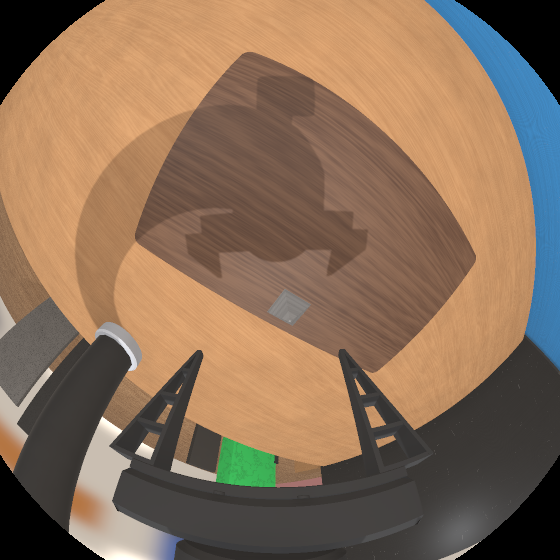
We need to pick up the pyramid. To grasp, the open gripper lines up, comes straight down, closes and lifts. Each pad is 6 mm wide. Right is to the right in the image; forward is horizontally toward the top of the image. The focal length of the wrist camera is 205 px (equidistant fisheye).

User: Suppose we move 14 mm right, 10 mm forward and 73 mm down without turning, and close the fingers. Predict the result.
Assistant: The fingers miss it, and close on air.

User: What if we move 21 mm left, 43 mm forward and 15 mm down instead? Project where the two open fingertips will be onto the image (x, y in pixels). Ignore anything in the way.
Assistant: [172, 294] and [313, 292]

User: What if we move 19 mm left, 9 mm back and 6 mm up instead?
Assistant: [181, 363] and [313, 367]

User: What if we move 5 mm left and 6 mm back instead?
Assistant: [199, 357] and [331, 357]

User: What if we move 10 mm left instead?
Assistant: [191, 352] and [325, 353]
